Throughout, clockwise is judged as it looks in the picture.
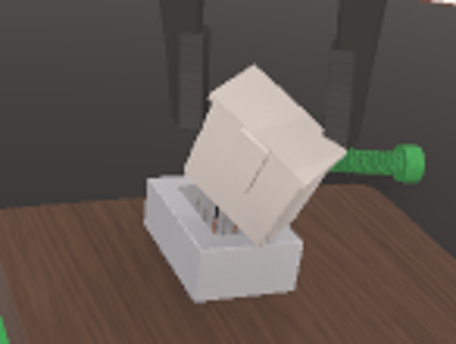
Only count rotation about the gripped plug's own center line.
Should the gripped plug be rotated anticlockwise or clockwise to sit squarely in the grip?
Anticlockwise

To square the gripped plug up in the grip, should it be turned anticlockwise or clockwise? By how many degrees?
Anticlockwise, 31 deg
